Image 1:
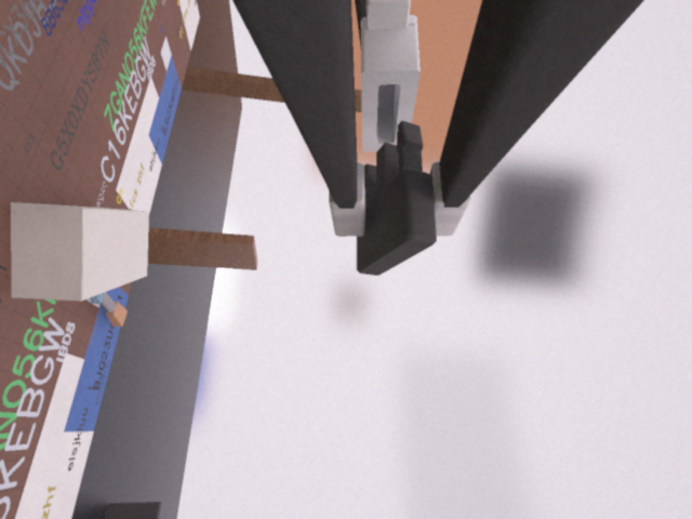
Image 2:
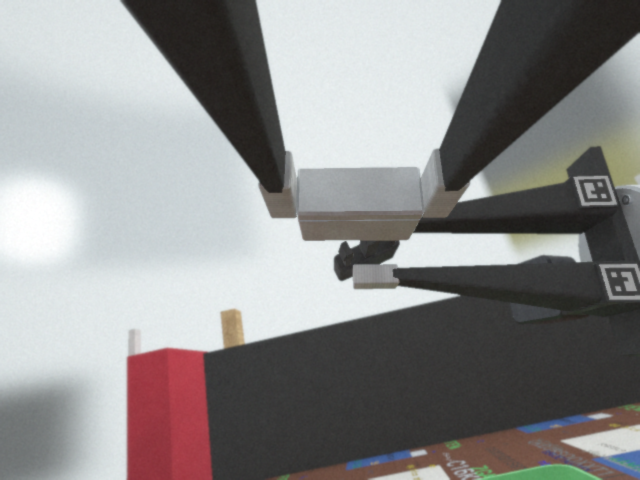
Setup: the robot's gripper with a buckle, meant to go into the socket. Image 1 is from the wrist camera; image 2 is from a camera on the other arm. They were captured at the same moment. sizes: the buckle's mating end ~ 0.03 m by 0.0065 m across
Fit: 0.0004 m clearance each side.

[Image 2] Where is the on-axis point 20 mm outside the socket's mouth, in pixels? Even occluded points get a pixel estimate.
(352, 237)

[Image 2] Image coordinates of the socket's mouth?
(355, 219)

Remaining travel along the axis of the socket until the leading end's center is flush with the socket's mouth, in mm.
19.2 mm

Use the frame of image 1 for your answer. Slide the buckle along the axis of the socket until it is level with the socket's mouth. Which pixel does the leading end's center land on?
(388, 101)

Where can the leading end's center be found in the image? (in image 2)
(370, 237)

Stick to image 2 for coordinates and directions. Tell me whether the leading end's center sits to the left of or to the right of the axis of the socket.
Right

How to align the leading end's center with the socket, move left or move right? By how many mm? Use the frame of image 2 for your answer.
7.9 mm left

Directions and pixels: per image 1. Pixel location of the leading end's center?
(389, 148)

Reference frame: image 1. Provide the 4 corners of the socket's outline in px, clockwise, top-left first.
(378, 84), (401, 84), (394, 143), (376, 143)

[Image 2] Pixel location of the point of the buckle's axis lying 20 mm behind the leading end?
(366, 251)

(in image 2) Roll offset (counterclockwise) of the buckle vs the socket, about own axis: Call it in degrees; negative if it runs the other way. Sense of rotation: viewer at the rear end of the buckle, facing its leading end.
-25

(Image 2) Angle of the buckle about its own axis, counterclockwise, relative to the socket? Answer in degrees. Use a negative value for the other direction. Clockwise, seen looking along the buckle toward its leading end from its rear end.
-25

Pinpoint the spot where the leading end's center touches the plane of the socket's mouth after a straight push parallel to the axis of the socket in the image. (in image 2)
(375, 219)

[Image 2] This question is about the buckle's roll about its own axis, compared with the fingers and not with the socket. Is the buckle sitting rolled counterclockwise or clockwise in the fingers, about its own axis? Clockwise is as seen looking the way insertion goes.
Clockwise

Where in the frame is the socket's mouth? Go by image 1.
(387, 117)

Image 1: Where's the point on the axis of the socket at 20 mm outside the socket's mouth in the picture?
(388, 164)

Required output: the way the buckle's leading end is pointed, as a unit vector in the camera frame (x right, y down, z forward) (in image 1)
[0.02, -0.94, 0.33]

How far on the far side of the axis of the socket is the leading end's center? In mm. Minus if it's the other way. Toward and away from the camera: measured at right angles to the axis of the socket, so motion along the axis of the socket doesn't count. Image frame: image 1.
-8.0

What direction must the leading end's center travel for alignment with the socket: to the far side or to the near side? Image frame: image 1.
Far side

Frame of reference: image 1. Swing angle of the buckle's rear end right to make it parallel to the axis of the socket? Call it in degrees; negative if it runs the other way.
0
